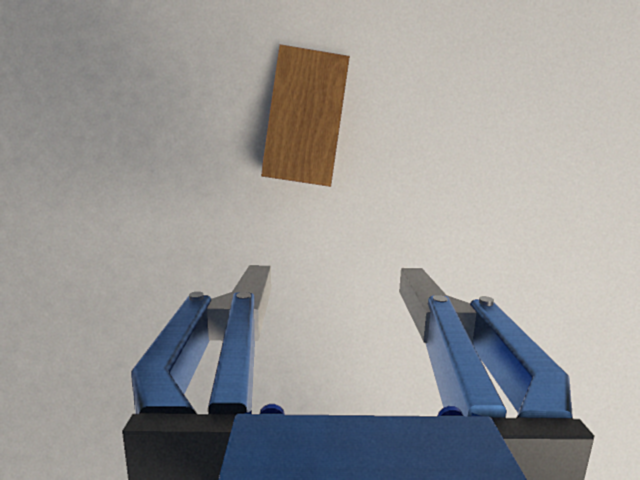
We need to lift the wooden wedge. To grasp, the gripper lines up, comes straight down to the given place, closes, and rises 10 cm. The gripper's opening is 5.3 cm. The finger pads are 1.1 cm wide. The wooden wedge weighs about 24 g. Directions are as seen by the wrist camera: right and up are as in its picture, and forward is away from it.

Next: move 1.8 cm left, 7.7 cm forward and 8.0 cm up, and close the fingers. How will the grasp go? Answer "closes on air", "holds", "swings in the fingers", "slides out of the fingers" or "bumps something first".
holds

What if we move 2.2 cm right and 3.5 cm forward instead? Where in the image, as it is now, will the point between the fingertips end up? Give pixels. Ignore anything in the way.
[377, 272]

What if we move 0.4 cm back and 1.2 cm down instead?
[336, 311]

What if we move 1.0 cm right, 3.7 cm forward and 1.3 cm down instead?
[352, 298]

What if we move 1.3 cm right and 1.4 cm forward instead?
[364, 276]
